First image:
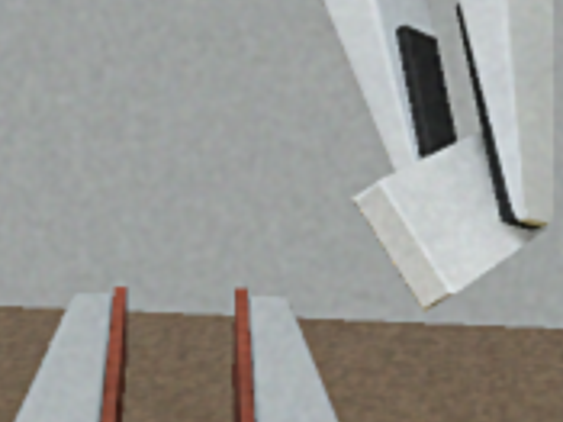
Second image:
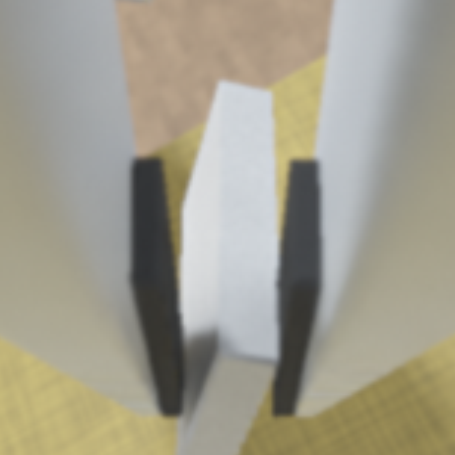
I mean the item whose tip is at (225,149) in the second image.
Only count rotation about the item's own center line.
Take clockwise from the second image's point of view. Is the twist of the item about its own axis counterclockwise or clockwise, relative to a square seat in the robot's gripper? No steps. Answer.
Clockwise
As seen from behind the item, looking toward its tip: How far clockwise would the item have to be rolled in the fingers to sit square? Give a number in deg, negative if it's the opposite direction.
-14
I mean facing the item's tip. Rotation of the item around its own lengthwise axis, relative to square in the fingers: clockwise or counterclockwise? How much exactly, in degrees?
Counterclockwise, 14°
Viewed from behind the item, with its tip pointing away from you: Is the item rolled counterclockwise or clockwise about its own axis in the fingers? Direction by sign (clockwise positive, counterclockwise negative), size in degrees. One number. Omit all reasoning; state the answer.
+14
